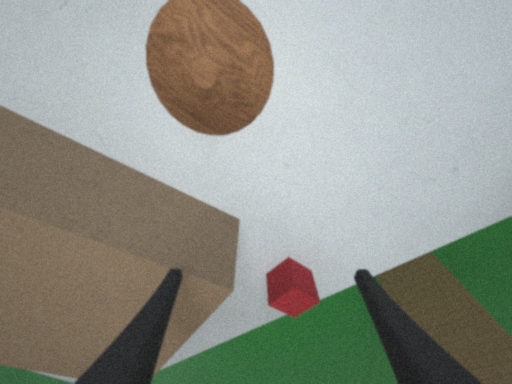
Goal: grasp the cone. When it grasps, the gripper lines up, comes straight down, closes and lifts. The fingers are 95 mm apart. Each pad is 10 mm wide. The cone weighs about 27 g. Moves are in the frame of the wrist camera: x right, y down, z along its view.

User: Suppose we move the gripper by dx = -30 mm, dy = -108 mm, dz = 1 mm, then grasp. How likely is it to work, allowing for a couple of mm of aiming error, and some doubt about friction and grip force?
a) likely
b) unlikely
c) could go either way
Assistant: b

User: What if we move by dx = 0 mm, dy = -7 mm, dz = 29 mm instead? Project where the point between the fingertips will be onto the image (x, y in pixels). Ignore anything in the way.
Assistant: (266, 246)

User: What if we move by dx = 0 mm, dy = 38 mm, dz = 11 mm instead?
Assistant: (268, 330)
